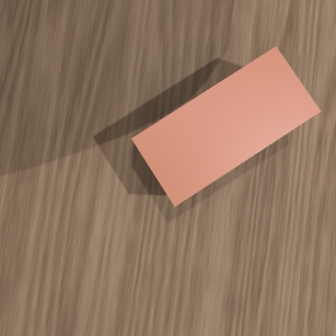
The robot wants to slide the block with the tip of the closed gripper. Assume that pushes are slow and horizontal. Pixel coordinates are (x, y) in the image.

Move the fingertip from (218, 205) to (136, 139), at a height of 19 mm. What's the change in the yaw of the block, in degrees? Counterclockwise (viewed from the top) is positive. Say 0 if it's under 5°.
-52
